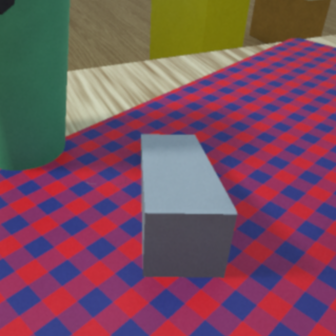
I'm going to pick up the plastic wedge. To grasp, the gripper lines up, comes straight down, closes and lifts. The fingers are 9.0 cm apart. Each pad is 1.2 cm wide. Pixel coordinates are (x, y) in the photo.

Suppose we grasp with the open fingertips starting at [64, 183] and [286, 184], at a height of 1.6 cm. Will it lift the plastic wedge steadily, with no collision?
Yes
